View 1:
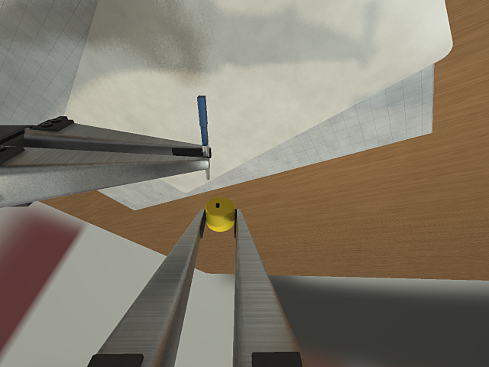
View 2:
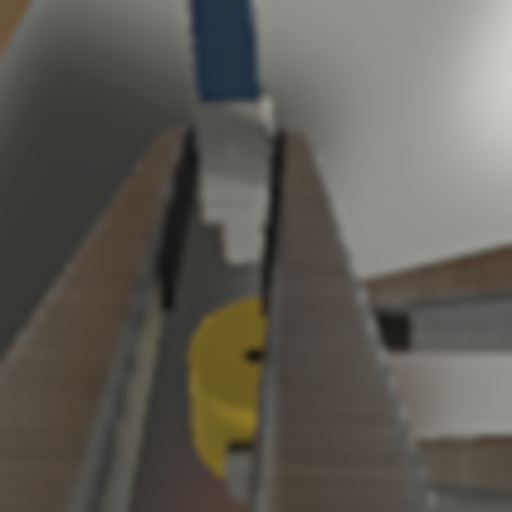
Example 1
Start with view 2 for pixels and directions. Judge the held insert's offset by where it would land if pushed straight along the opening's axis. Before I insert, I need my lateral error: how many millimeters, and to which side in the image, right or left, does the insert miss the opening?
2.3 mm, left

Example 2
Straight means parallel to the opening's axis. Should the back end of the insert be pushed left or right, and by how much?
Right, 2°

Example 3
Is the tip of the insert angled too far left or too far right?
Too far right

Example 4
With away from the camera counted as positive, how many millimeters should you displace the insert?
5.2 mm

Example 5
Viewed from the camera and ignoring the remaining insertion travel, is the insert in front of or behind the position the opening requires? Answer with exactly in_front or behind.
in_front

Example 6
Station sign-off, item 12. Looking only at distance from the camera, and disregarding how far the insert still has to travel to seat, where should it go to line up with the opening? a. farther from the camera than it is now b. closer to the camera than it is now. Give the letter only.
a
